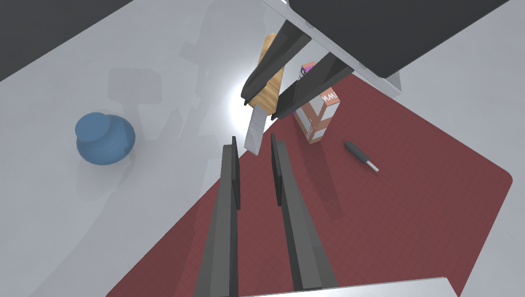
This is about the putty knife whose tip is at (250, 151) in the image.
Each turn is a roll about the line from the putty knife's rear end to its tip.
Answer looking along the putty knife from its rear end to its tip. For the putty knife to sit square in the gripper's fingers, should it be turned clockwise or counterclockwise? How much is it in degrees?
11° clockwise

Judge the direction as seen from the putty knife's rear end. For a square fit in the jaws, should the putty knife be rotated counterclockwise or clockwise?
Clockwise

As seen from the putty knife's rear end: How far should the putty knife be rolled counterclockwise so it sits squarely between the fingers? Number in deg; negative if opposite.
-11
